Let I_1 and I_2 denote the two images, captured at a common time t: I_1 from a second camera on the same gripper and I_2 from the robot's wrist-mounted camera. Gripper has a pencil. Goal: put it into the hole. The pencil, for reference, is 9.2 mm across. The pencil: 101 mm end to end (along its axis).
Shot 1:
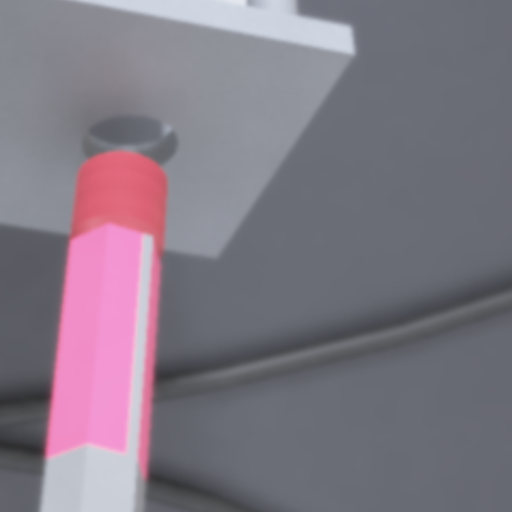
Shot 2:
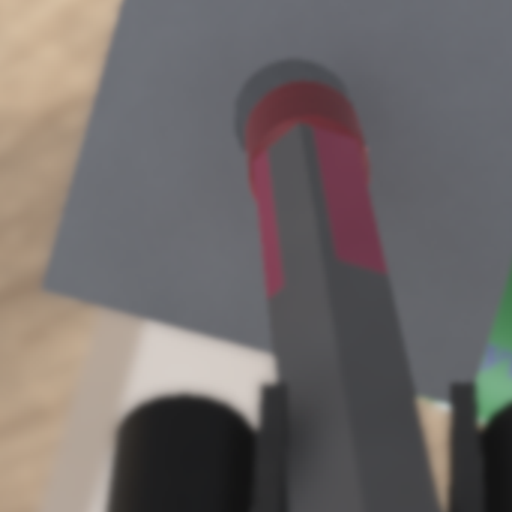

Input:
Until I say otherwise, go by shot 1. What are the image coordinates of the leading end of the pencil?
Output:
x=122, y=174

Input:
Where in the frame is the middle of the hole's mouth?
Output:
x=129, y=144

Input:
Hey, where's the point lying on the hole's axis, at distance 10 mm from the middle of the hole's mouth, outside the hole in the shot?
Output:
x=131, y=225

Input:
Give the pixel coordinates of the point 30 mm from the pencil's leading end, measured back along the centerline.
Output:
x=100, y=427

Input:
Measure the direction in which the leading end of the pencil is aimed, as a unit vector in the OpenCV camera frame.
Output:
[0.09, -0.76, 0.64]

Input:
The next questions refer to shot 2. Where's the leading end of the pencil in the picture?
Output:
x=302, y=131

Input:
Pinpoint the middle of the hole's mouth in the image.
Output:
x=294, y=118

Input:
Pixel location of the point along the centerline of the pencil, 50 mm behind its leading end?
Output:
x=353, y=435

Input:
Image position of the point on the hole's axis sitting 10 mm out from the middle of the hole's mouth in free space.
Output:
x=290, y=152

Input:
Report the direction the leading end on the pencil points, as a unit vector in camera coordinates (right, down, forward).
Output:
[-0.09, -0.22, 0.97]

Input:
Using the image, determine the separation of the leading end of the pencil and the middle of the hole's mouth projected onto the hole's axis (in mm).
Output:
4 mm

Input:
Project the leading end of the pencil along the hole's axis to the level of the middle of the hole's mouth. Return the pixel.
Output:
x=303, y=119

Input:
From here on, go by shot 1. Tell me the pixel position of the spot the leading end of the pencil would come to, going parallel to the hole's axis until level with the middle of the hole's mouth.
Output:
x=122, y=144

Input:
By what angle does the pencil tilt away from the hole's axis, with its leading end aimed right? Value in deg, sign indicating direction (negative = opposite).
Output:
5

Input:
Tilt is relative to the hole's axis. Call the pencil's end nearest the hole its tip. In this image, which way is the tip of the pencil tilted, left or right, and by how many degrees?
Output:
Right, 5 degrees

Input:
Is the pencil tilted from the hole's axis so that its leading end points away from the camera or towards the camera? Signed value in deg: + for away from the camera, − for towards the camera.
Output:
5

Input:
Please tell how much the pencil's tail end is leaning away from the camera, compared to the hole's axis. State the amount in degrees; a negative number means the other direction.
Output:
-5

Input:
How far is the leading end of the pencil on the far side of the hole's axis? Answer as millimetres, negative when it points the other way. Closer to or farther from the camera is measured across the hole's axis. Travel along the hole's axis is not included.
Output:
0

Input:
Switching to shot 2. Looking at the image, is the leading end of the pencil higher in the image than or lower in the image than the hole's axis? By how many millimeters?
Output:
0 mm

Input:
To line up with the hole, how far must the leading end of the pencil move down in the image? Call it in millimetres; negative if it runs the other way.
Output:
0
